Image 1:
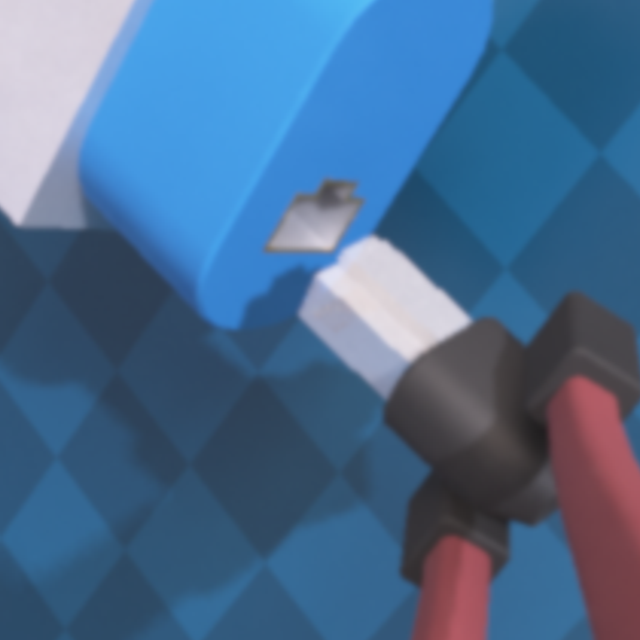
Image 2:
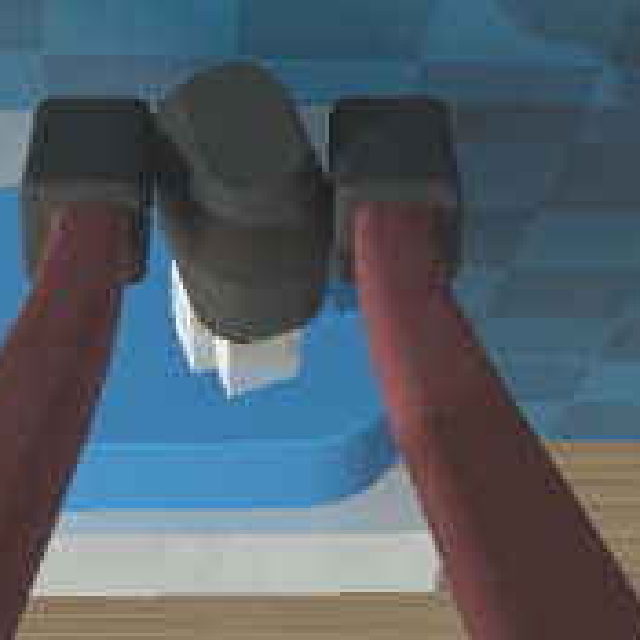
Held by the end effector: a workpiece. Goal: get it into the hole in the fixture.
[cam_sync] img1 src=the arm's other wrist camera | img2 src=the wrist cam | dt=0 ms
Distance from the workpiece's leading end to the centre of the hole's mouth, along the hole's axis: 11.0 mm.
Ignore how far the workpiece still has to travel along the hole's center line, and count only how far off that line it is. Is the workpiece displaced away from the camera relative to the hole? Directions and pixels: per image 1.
No
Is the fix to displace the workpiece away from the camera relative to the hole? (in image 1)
Yes
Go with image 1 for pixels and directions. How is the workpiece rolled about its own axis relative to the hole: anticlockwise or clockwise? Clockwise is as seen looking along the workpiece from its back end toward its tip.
Anticlockwise
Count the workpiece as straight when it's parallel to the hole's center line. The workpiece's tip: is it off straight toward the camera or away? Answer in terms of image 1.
Toward, by 8°.
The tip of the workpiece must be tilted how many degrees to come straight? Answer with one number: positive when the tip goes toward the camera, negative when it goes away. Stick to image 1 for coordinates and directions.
-8°
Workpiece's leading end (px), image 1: (341, 276)
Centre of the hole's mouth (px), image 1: (315, 224)
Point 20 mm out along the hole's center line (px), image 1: (426, 332)
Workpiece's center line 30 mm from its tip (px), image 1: (534, 458)
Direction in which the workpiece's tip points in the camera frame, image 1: [-0.71, -0.67, 0.19]
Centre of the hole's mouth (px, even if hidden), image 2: (255, 297)
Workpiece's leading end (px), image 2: (241, 331)
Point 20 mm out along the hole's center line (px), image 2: (248, 219)
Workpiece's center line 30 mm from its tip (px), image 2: (242, 160)
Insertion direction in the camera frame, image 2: [0.04, 0.39, 0.92]
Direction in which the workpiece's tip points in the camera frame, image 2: [0.00, 0.50, 0.86]
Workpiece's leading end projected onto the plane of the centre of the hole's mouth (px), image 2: (246, 369)
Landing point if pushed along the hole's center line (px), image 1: (279, 216)
